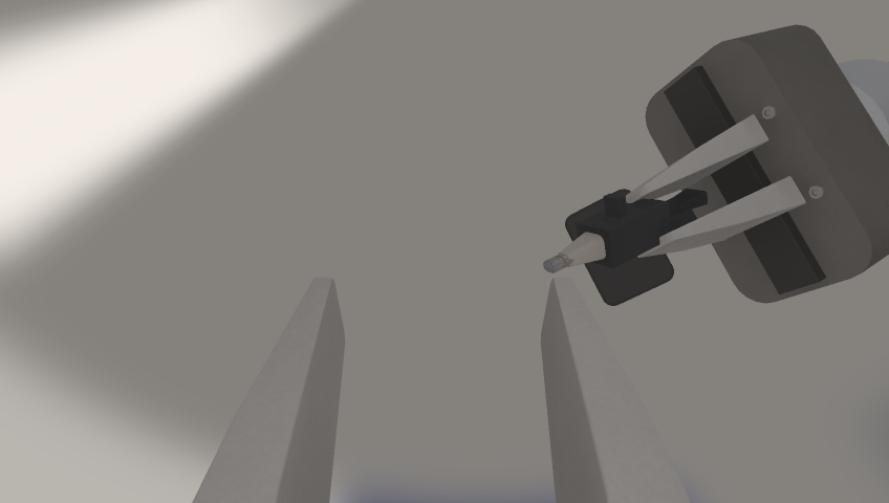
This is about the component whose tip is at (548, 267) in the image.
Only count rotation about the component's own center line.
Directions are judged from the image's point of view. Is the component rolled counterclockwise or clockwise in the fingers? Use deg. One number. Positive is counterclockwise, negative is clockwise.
-32

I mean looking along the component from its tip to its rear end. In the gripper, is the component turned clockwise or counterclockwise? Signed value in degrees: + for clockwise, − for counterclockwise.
+32
